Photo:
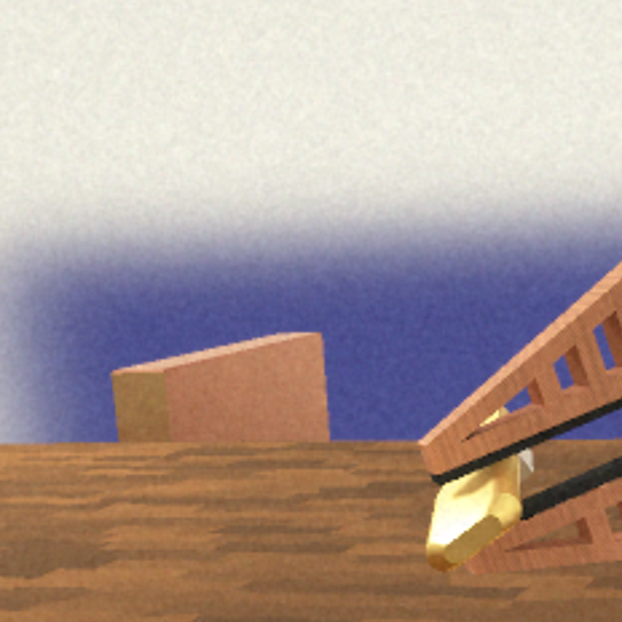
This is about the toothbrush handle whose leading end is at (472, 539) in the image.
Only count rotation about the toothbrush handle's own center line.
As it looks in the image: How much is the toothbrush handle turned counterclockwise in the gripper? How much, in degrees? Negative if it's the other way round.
17
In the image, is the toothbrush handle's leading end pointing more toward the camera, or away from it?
toward
